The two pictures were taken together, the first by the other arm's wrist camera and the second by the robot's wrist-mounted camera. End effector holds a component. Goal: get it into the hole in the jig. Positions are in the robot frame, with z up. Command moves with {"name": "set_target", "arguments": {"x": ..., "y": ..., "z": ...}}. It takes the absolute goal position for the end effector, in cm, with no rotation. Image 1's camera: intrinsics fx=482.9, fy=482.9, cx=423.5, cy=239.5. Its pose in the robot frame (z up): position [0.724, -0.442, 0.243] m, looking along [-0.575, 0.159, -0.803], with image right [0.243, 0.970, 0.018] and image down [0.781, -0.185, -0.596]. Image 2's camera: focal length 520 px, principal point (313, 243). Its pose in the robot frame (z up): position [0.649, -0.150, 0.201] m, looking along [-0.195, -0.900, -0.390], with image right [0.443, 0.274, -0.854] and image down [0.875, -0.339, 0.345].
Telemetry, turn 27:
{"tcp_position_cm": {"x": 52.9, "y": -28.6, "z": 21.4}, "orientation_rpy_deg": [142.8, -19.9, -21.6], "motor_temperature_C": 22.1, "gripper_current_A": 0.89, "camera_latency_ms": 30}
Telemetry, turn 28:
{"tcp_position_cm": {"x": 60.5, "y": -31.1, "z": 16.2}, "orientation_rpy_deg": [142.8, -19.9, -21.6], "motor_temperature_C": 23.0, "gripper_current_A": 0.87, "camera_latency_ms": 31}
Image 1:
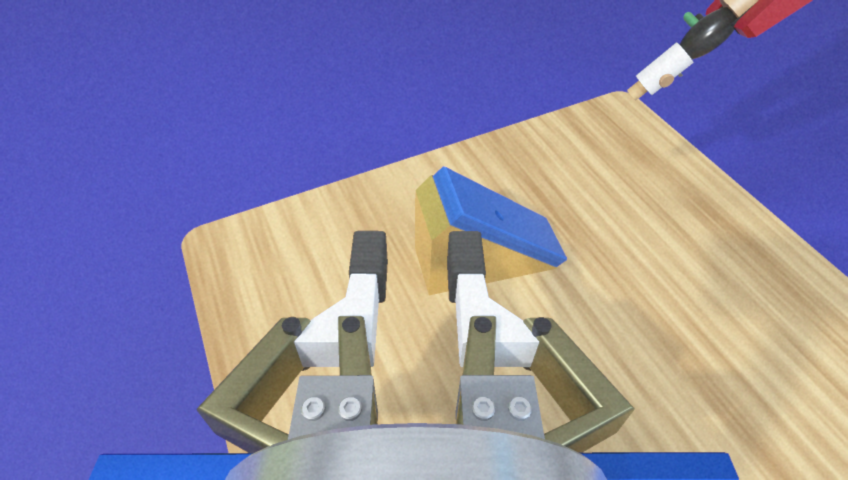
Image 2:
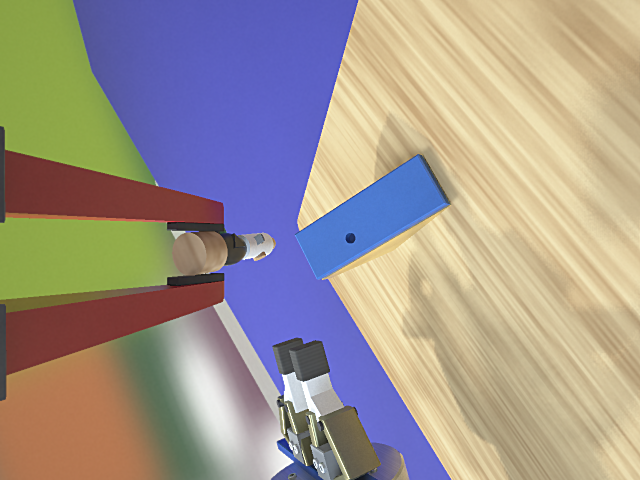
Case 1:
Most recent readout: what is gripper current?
0.87 A

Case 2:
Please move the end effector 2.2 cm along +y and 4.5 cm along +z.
{"name": "set_target", "arguments": {"x": 60.5, "y": -28.9, "z": 20.7}}
